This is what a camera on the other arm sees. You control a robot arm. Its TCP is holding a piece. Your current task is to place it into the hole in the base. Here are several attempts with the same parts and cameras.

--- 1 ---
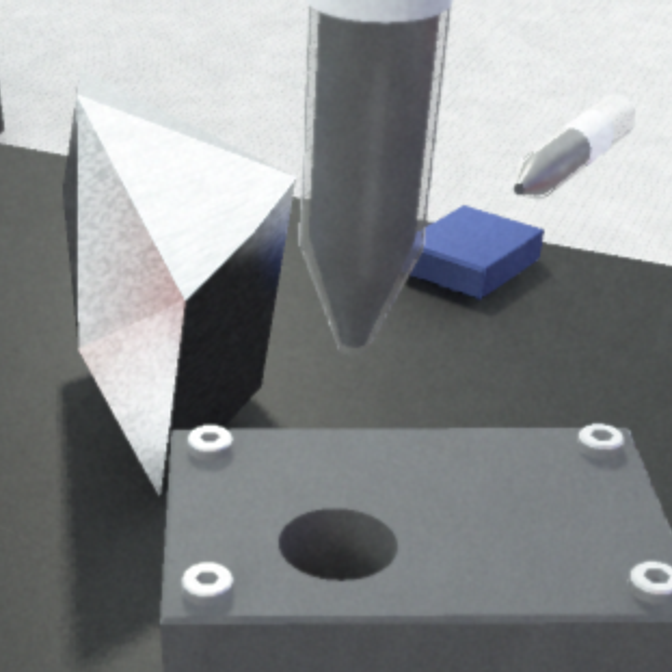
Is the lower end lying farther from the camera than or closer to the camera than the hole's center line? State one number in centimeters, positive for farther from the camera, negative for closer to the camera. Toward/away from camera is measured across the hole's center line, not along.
0.00
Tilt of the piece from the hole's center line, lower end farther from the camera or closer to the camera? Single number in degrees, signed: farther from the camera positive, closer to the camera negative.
0
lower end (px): x=353, y=348

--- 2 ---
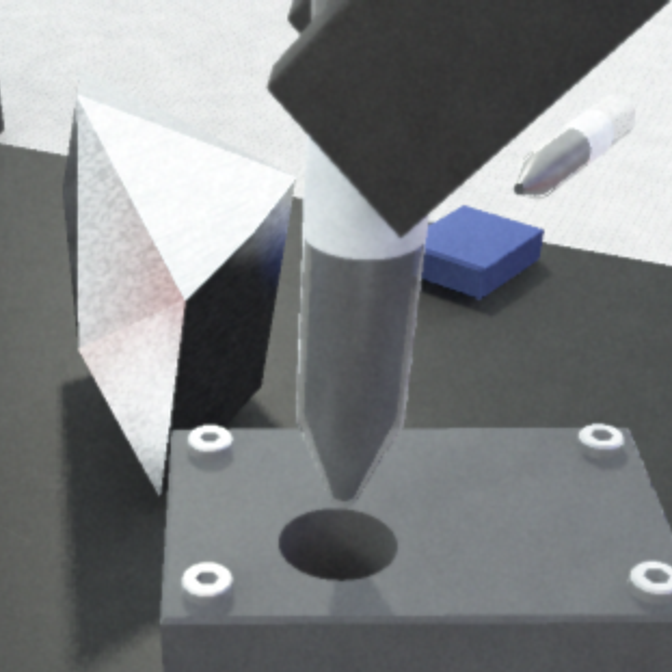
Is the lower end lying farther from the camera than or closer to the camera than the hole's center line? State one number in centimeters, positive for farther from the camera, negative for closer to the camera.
0.27
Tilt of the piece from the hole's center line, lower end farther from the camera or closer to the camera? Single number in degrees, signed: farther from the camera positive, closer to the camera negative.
0
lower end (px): x=343, y=500

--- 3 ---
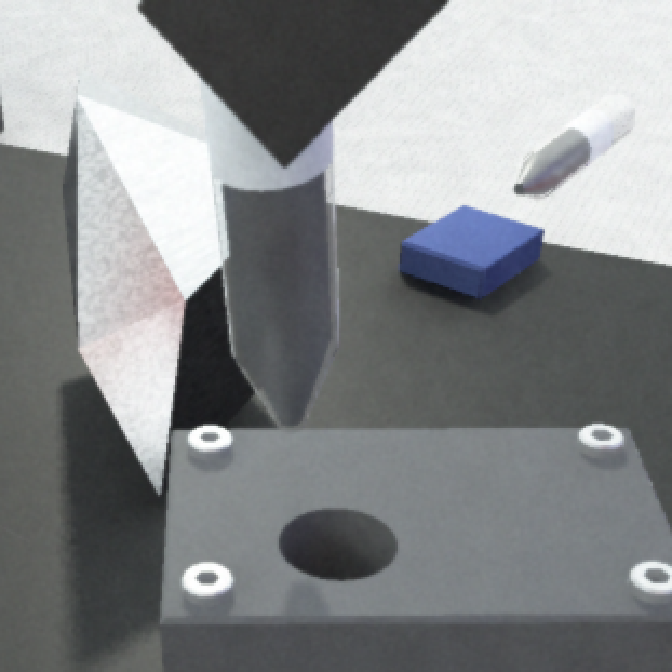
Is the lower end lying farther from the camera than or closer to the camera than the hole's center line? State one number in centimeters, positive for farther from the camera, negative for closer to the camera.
0.92
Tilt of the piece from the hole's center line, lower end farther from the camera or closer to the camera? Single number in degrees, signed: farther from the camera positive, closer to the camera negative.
6
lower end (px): x=291, y=425

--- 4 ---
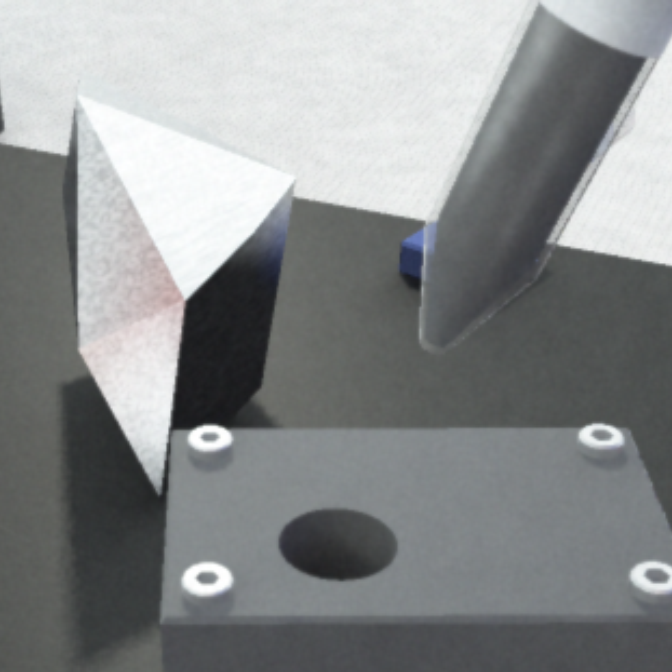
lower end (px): x=432, y=346
